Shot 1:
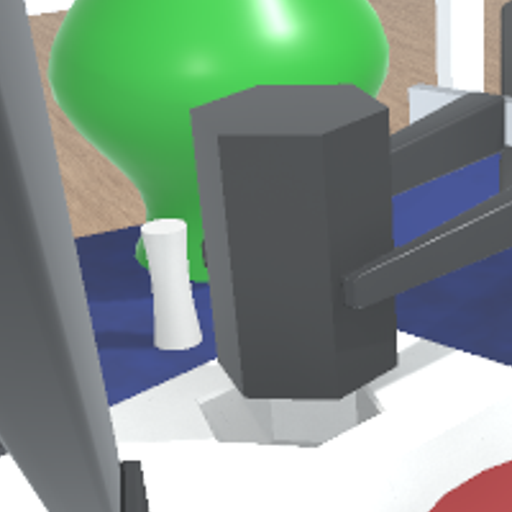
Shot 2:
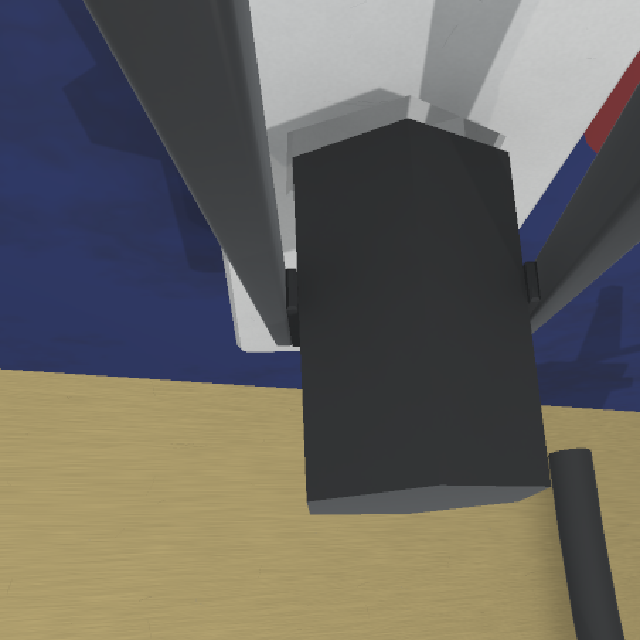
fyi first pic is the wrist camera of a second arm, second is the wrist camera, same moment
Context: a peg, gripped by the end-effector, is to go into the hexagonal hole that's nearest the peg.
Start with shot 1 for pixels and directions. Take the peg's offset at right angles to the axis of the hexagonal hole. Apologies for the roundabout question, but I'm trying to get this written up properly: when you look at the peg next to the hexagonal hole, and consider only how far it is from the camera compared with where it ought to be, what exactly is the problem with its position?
It's too far from the camera
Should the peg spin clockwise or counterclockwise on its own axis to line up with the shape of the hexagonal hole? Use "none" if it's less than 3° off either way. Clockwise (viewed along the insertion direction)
clockwise
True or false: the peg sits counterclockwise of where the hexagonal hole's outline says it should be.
True.
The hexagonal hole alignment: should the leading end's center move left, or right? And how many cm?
left, 0.5 cm
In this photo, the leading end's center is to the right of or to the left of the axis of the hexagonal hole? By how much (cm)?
right, 0.5 cm
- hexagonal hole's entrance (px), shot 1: (289, 405)
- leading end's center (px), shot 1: (306, 363)
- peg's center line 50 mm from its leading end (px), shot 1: (290, 140)
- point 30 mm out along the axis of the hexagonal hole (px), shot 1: (278, 278)
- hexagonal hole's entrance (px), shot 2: (390, 167)
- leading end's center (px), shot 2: (396, 185)
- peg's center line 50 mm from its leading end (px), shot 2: (419, 462)
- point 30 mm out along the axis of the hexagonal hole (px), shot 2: (401, 315)
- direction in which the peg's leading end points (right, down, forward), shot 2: [-0.07, -0.96, 0.27]
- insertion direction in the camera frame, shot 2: [-0.06, -0.96, 0.27]
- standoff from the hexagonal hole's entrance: 0.8 cm
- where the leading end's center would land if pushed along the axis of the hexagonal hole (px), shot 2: (393, 148)
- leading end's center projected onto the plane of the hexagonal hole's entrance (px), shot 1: (309, 394)
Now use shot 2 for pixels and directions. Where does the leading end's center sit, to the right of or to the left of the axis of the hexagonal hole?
right
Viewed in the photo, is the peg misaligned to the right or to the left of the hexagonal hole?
Right
